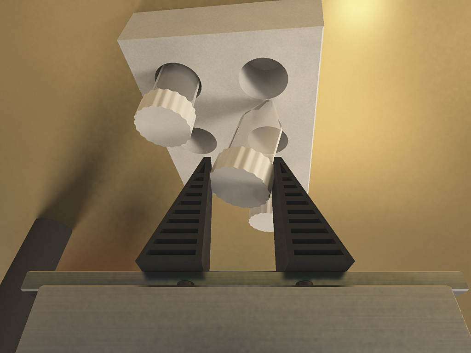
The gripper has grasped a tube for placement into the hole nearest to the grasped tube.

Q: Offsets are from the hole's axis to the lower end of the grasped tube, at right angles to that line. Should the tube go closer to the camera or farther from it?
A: Closer

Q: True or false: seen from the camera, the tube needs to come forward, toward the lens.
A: True

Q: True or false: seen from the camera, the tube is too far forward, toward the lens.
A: False

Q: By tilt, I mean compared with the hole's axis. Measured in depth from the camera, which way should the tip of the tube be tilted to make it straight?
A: Toward the camera

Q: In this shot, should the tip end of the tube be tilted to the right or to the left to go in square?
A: It should be tilted to the left.

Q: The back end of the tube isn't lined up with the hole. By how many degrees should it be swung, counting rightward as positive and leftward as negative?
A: +10°

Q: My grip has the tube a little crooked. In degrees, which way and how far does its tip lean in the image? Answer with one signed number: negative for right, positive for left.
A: -10°

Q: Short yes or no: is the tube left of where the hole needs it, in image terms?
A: No
